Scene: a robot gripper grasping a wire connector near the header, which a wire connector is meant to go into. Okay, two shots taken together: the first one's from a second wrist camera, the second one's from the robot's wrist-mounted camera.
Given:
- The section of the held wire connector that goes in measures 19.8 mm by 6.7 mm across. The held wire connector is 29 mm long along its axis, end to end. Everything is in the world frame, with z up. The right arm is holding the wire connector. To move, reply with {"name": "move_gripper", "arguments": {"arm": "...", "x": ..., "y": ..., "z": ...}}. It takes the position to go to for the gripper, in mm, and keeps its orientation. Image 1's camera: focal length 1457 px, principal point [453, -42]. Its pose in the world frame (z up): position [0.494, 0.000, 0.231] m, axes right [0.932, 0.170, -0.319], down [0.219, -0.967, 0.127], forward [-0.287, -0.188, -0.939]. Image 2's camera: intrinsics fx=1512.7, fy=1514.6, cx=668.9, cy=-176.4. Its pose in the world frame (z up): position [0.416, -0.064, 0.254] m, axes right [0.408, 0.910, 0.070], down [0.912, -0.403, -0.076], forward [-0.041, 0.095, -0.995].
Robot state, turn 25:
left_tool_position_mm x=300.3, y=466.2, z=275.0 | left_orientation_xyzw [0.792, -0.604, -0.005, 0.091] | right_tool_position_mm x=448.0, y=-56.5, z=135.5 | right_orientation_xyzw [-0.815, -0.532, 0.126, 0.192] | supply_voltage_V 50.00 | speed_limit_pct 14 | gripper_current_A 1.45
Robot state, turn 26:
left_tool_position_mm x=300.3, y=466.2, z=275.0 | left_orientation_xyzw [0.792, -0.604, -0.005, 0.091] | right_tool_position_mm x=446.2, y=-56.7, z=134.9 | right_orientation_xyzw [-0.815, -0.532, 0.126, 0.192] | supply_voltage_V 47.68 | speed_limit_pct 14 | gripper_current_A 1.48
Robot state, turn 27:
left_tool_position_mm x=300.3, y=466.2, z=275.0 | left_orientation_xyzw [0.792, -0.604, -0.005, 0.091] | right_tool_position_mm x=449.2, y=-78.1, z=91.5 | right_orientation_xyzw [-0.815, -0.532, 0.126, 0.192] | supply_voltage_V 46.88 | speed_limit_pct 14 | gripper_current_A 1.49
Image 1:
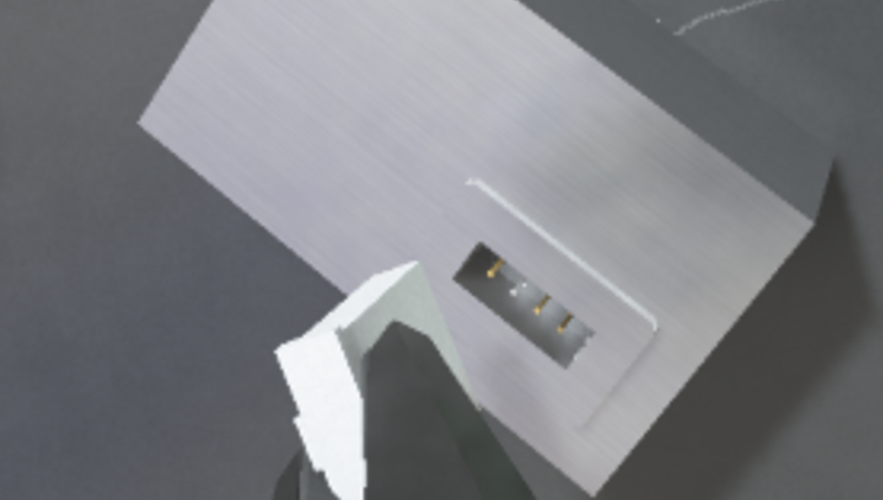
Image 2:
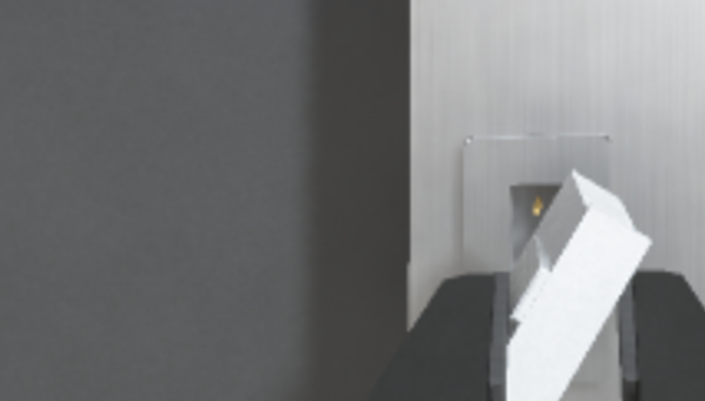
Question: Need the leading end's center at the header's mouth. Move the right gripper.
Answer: {"name": "move_gripper", "arguments": {"arm": "right", "x": 454.1, "y": -82.7, "z": 62.4}}
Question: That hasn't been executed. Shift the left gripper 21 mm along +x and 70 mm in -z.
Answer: {"name": "move_gripper", "arguments": {"arm": "left", "x": 321.3, "y": 466.2, "z": 205.0}}
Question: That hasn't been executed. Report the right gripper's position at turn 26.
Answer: x=446.2, y=-56.7, z=134.9
